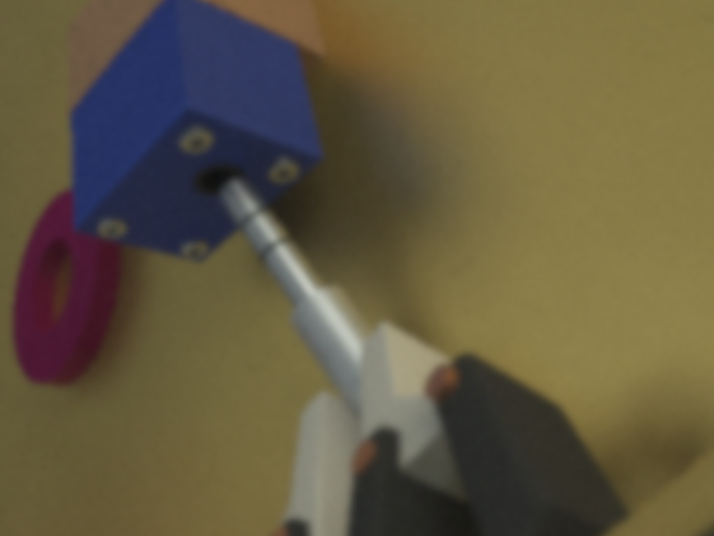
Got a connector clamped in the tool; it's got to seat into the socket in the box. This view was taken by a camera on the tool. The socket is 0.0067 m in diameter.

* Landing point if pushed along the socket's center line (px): (230, 177)
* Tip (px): (232, 188)
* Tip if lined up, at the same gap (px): (220, 190)

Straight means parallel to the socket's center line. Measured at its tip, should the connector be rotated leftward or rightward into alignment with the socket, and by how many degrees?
Rightward, 21°

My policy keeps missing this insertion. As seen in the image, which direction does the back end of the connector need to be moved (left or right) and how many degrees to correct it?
Left, 21 degrees
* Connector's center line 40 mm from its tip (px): (348, 352)
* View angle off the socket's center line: 54°

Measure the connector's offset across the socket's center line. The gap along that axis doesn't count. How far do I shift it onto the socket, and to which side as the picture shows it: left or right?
2.2 mm to the left
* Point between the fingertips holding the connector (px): (373, 387)
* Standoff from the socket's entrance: 0.25 cm
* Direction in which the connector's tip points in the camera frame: [-0.55, -0.75, 0.36]
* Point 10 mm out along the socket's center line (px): (225, 224)
